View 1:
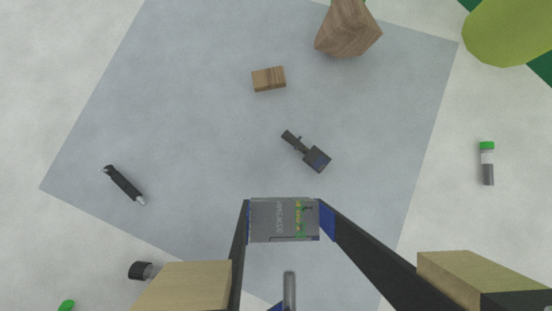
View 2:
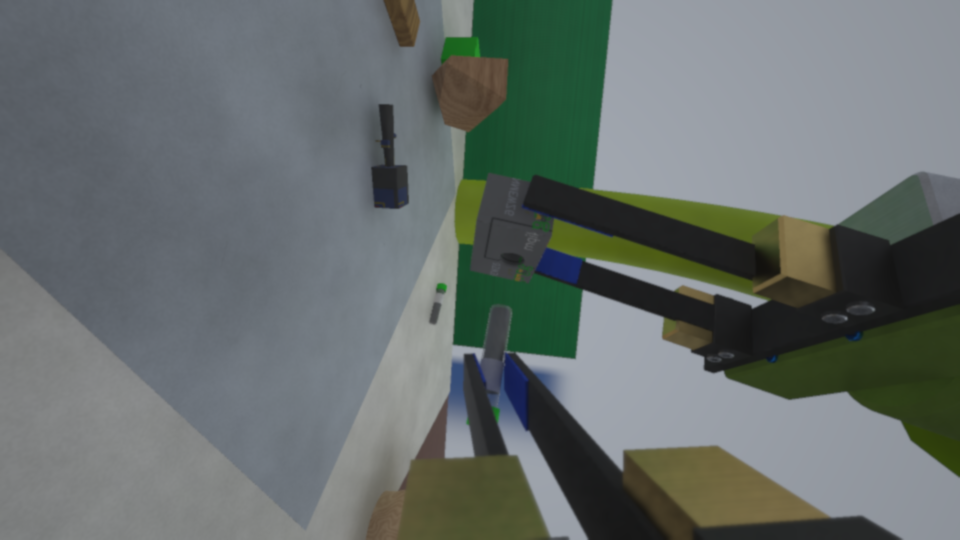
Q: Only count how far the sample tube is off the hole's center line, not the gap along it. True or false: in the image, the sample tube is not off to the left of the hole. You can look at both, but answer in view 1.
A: True
